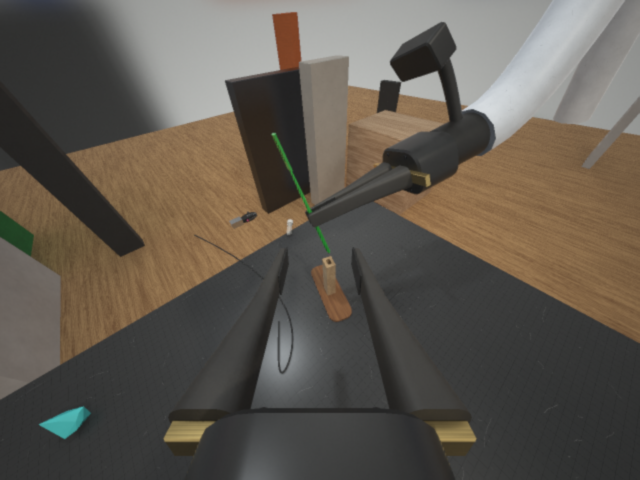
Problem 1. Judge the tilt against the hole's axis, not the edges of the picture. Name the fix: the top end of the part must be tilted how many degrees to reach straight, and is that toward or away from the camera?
12 degrees toward the camera
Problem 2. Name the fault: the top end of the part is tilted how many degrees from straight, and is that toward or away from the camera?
12 degrees away from the camera
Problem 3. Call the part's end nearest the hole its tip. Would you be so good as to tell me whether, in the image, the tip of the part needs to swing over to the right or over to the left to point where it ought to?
It needs to swing 19° over to the left.
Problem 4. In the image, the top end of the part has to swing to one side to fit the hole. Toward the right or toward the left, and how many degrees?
Toward the right, 19°
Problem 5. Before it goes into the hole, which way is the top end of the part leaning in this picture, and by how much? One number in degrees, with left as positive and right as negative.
19°
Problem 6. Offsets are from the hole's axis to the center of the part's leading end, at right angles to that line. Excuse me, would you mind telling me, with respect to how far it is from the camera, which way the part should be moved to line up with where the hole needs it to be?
Nearer the camera
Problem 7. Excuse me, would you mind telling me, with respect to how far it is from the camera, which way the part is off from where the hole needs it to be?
Too far from the camera
